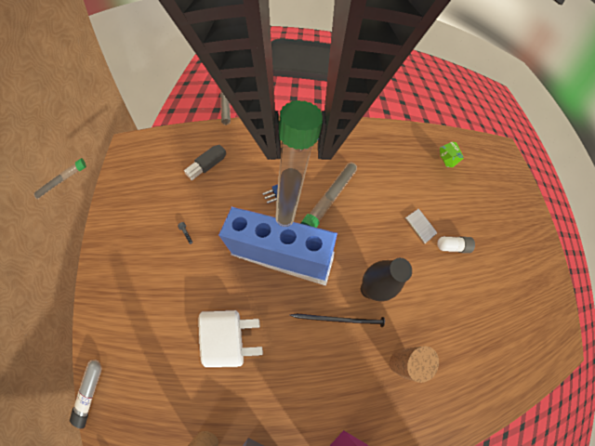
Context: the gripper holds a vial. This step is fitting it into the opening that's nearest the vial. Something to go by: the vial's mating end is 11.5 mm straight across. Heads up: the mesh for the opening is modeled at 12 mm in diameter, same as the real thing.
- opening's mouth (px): (287, 236)
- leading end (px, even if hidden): (284, 218)
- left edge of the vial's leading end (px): (276, 219)
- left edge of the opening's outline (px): (279, 238)
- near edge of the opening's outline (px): (289, 244)
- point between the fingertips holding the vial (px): (299, 152)
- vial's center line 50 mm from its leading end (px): (291, 175)
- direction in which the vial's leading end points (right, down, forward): [-0.10, 0.36, 0.93]
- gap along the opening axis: 27.0 mm
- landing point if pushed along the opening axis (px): (287, 236)
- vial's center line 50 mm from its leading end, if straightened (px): (275, 166)
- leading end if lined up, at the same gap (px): (284, 218)
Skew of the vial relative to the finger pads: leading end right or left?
left
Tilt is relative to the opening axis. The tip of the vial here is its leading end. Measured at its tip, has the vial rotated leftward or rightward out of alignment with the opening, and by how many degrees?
Leftward, 7°
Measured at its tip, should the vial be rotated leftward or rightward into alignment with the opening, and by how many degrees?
Rightward, 7°
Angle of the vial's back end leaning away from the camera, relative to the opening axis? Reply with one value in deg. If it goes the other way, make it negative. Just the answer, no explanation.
-7
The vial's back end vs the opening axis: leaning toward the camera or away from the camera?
toward
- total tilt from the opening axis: 10°
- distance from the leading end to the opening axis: 0.0 mm
